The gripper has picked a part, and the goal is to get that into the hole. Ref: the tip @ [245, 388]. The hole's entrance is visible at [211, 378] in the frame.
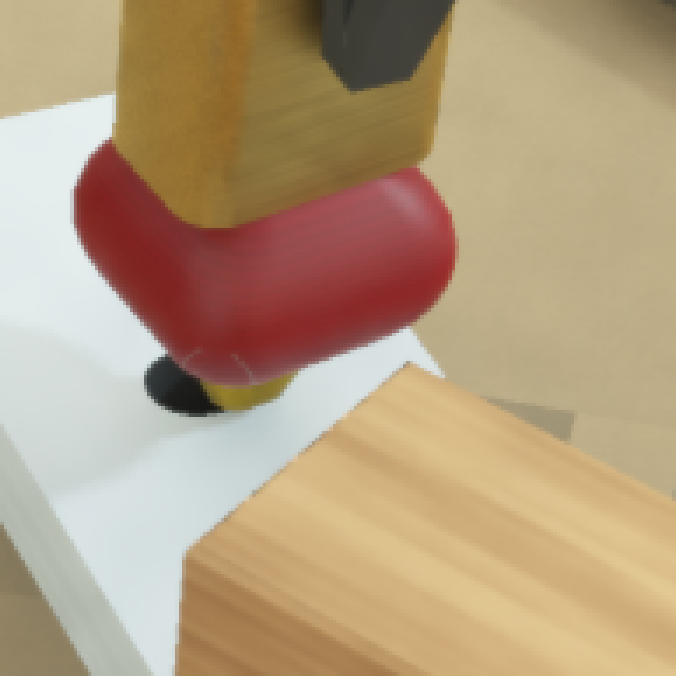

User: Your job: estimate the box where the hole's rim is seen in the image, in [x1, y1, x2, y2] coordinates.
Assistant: [143, 341, 279, 416]
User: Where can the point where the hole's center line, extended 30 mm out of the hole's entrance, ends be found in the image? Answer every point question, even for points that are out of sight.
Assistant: [240, 36]
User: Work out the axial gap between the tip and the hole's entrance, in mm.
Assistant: 1.4 mm
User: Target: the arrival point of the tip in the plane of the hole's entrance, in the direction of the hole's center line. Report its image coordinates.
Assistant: [244, 402]
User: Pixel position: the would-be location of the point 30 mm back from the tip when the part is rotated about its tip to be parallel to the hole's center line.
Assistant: [278, 43]
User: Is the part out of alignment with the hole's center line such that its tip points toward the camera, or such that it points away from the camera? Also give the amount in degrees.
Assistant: Away, 0.8°
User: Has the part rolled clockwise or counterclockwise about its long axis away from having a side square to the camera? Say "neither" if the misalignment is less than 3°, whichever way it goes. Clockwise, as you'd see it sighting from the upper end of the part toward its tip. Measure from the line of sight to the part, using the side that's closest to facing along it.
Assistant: Counterclockwise
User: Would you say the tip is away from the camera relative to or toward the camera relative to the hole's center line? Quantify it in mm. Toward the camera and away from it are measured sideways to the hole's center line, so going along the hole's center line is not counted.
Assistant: Toward, 2.4 mm
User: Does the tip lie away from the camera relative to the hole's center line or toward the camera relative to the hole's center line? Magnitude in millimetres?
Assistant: Toward, 2.4 mm
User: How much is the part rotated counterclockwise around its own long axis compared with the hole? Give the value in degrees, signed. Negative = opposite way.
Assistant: +7.2
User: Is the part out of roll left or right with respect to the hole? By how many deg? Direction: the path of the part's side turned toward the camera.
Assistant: Right, 7.2°
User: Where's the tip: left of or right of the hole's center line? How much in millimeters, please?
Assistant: Right, 2.5 mm
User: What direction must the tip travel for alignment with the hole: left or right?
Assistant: Left
